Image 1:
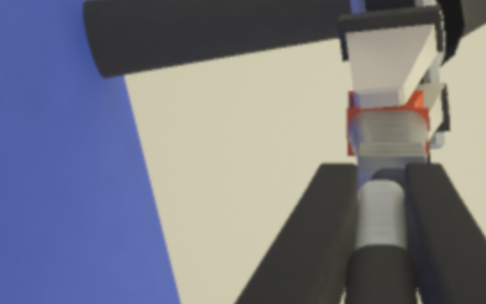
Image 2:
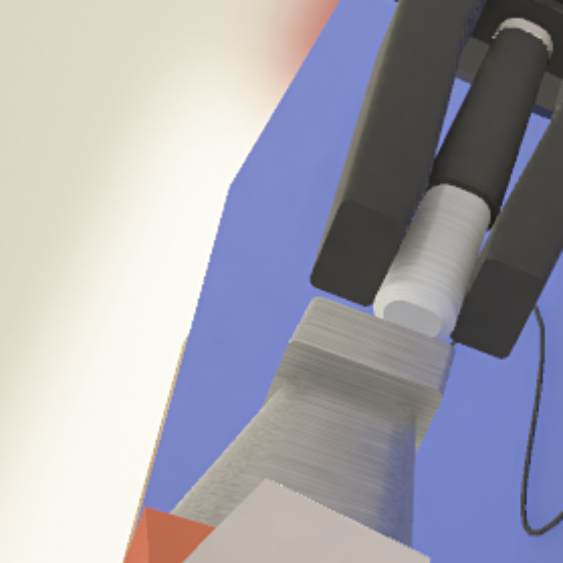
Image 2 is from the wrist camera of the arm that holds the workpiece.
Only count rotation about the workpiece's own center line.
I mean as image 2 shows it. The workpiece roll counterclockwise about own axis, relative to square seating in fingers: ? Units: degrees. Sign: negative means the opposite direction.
+7
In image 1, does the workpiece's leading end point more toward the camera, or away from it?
Toward
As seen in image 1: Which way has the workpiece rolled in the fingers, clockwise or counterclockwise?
Clockwise
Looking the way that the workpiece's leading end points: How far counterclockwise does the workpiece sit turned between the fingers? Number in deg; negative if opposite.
+7
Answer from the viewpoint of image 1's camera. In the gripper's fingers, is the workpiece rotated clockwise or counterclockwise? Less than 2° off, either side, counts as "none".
Clockwise
